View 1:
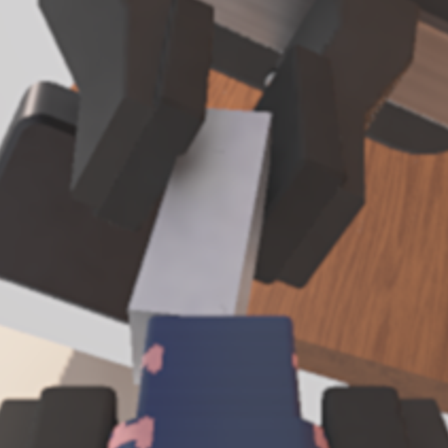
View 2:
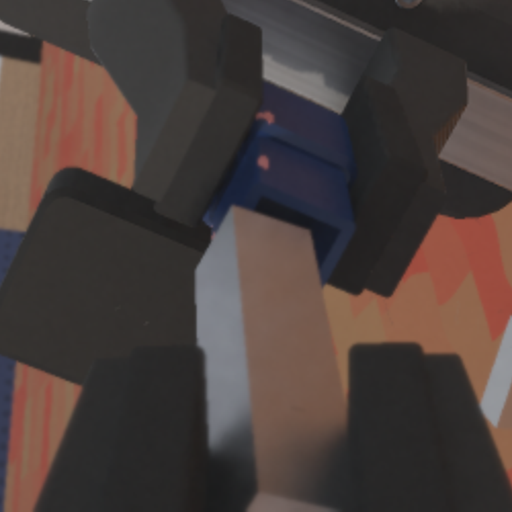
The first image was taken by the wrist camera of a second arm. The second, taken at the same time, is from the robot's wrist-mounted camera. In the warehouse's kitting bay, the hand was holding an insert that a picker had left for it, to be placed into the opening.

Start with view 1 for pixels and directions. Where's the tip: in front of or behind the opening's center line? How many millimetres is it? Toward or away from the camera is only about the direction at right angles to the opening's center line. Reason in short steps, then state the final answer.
View 1: tip at [181, 353], opening at [220, 374]
View 2: tip at [252, 250], opening at [282, 249]
Let g be the gap along the axis, d the offset away from view 1's camera, and s the offset to the right in view 1
s ≈ -3.2 mm
In view 1 it looks 1.5 mm out along the axis: 0.69 g - 0.73 d - 0.02 s = 1.5
In view 2 it looks -3.0 mm across the axis (right is positive): 0.45 d + 0.89 s = -3.0
Solving: g = 1.7 mm, d = -0.3 mm
Answer: 0.3 mm in front

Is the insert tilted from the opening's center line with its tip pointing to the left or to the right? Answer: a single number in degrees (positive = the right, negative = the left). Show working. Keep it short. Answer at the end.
Tip at [181, 353]
20 mm back along its center line: [219, 195]
If it were straight, that would be at [191, 211]
The difference has a component of 27.4 px to the right
At about 9.7 px/mm, that's 27.4 / 9.7 = 2.8 mm
Its back end leans asin(2.8 / 20) = 8° that way, so its tip points to the left
Answer: -8

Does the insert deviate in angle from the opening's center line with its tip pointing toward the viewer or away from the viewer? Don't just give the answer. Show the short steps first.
Tip at [181, 353]
20 mm back along its center line: [219, 195]
If it were straight, that would be at [191, 211]
The difference has a component of 18.6 px toward the viewer
At about 8.34 px/mm, that's 18.6 / 8.34 = 2.2 mm
Its back end leans asin(2.2 / 20) = 6° that way, so its tip points away from the viewer
Answer: Away

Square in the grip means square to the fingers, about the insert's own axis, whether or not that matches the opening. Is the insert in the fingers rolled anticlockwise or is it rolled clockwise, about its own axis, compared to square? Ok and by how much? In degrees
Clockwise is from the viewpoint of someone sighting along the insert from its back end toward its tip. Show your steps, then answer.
Across its tip, its midline runs from [131, 347] to [232, 359]
Square in the fingers, that would run from [135, 330] to [227, 375]
So it's rolled about 27° clockwise
Answer: 27° clockwise

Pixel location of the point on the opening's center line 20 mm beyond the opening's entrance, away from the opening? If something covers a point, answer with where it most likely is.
[222, 225]

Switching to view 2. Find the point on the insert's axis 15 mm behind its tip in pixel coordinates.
[267, 376]

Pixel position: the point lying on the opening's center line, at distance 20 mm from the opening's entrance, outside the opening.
[289, 391]

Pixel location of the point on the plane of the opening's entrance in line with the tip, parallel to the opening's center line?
[252, 239]

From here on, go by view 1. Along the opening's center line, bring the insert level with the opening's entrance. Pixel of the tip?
[180, 371]

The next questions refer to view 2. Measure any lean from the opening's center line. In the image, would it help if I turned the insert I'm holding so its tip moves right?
Yes

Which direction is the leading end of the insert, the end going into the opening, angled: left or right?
left

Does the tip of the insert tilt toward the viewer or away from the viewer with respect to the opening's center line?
Toward
